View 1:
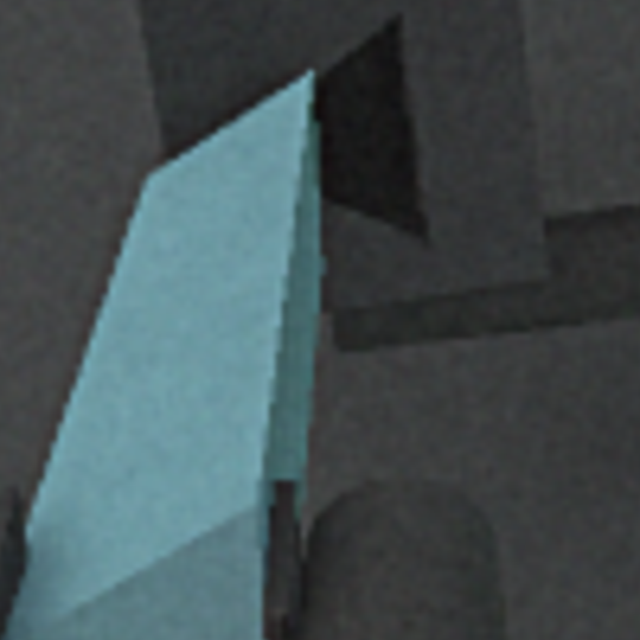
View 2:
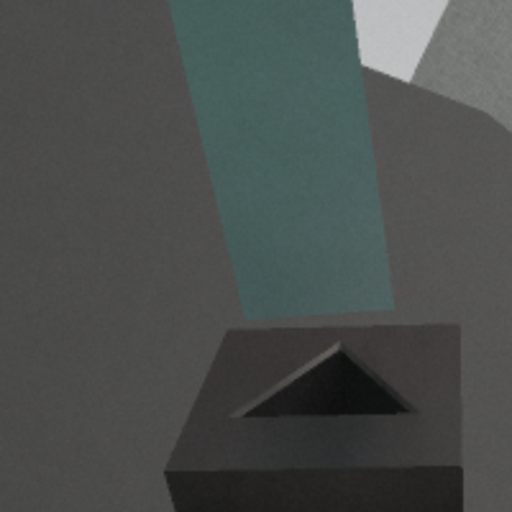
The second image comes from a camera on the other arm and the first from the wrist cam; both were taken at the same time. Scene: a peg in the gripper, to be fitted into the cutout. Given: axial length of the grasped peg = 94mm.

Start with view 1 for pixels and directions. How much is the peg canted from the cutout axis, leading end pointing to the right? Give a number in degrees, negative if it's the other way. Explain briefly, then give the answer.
Leading end at [260, 173]
50 mm back along its center line: [224, 369]
If it were straight, that would be at [280, 305]
The difference has a component of 56.6 px to the left
At about 14.04 px/mm, that's 56.6 / 14.04 = 4.0 mm
Its back end leans asin(4.0 / 50) = 5° that way, so its leading end points to the right
Answer: +5

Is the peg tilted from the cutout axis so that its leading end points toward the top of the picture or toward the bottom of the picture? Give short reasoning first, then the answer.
Leading end at [260, 173]
50 mm back along its center line: [224, 369]
If it were straight, that would be at [280, 305]
The difference has a component of 64.2 px toward the bottom of the picture
At about 13.77 px/mm, that's 64.2 / 13.77 = 4.7 mm
Its back end leans asin(4.7 / 50) = 5° that way, so its leading end points toward the top of the picture
Answer: Up

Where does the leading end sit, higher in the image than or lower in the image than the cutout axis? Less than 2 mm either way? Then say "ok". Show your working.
Leading end at [260, 173], cutout at [349, 142]
Gap along the axis ≈ 7.2 mm
Pushed straight in, it lands at [258, 159]
Its miss has a component of 16.1 px toward the bottom of the picture
Scale that way ≈ 10.72 px/mm
Offset = 16.1 / 10.72 = 1.5 mm
Answer: ok

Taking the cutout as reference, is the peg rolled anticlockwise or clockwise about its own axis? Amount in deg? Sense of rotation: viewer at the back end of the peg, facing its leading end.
Clockwise, 6°
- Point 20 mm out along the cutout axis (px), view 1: [364, 182]
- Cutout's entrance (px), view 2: [329, 388]
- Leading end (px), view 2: [328, 300]
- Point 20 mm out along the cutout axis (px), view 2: [307, 213]
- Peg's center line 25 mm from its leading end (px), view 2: [284, 59]
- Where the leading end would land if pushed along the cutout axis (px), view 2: [335, 355]

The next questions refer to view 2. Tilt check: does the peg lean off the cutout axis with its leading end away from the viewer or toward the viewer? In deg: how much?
Toward, 6°

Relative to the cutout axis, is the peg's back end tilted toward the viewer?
No
